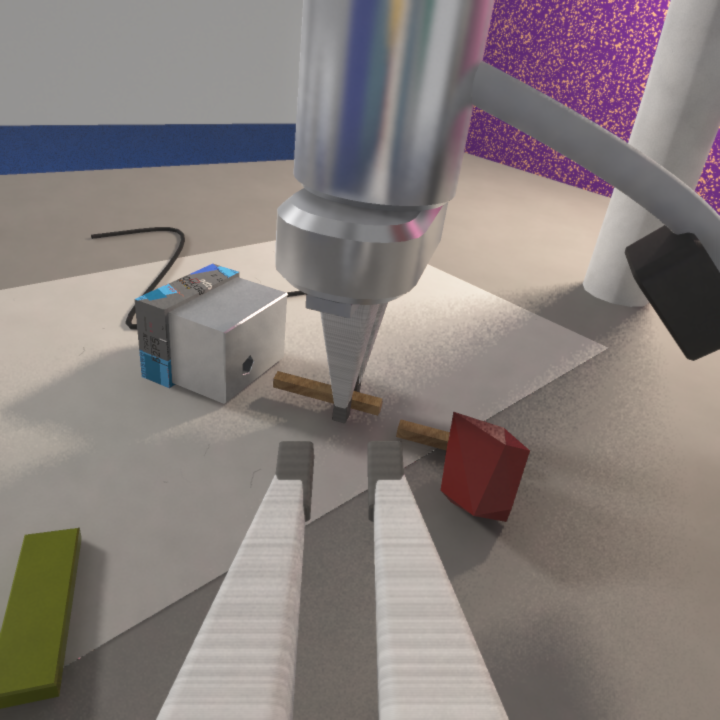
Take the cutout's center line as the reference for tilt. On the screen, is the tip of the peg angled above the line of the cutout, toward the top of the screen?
No

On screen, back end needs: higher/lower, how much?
Lower, 5°

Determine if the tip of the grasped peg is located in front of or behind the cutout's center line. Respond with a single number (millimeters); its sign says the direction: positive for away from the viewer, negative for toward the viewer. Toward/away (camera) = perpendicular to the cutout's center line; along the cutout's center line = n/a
+7

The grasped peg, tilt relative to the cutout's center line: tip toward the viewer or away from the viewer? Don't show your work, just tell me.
toward

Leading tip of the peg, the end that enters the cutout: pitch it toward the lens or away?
Away

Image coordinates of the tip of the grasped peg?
[276, 379]

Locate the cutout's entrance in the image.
[248, 365]

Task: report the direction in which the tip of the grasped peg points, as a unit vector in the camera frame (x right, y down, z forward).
[-0.95, -0.24, 0.19]

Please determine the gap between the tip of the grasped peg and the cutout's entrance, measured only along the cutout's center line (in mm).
14

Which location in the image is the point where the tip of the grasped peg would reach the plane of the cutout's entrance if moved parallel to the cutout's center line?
[252, 370]

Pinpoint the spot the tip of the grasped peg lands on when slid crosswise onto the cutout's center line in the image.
[271, 374]

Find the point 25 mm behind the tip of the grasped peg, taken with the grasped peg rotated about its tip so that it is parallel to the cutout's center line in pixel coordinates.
[318, 395]
